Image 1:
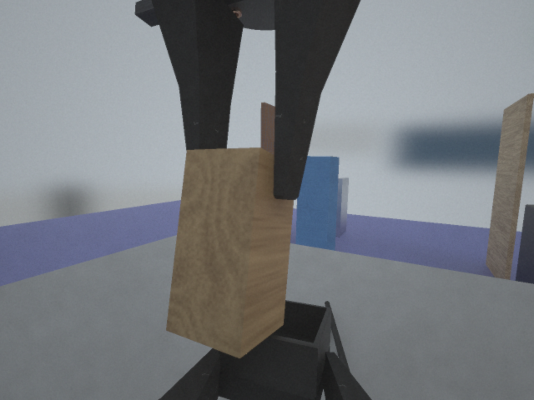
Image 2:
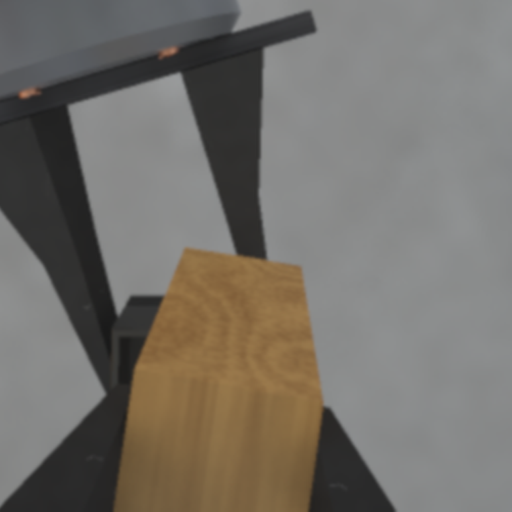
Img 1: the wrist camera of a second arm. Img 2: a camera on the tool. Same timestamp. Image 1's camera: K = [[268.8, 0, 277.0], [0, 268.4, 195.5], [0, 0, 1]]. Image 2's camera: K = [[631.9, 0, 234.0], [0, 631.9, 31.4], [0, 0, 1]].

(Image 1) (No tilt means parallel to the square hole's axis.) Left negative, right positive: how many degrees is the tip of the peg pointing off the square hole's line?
-2°
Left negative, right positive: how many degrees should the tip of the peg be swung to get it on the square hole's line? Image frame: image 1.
2°
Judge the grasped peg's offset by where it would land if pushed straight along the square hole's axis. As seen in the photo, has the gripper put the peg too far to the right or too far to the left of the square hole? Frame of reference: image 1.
It has put it too far to the left.
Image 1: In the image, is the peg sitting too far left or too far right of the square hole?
Left
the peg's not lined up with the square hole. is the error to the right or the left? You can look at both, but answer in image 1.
to the left
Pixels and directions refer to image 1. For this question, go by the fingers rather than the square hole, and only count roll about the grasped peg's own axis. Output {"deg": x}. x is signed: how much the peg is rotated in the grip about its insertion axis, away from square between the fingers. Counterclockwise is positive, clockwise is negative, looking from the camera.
{"deg": -3}
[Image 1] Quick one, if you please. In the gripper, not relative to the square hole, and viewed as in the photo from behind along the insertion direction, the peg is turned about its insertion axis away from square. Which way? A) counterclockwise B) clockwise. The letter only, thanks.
B
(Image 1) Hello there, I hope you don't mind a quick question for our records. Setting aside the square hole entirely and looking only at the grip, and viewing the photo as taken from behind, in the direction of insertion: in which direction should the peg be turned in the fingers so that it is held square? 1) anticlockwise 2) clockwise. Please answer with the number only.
1
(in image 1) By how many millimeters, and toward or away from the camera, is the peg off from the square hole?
15 mm toward the camera.
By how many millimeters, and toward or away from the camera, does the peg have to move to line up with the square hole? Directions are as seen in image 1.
15 mm away from the camera.
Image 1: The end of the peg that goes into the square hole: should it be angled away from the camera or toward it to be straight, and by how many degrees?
Away from the camera, 3°
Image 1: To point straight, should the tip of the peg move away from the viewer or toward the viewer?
away
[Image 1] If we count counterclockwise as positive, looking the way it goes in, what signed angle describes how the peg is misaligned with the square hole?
-8°
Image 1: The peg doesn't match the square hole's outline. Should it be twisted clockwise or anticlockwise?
anticlockwise
